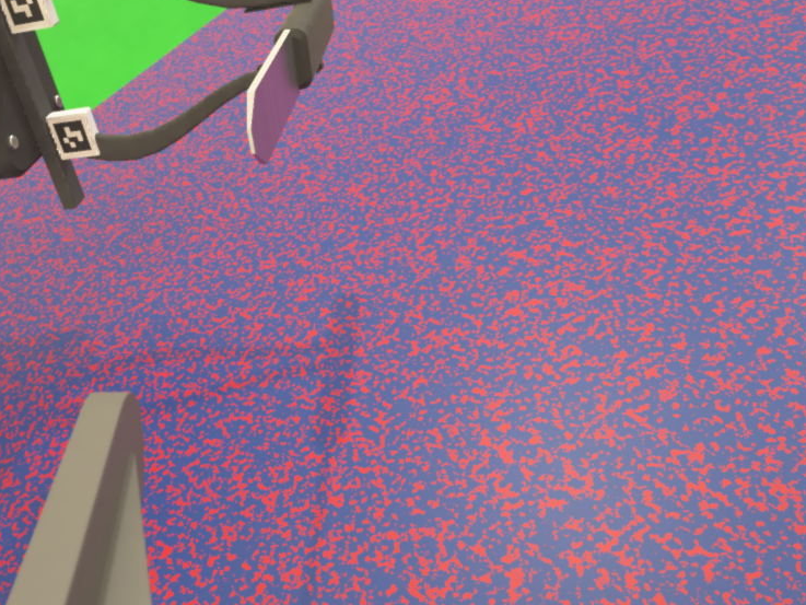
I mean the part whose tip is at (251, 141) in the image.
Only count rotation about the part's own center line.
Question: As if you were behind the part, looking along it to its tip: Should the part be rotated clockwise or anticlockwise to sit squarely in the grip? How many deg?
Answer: clockwise, 2.6°

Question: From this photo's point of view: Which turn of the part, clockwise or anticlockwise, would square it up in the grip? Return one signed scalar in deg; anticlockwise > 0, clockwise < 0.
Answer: +2.6
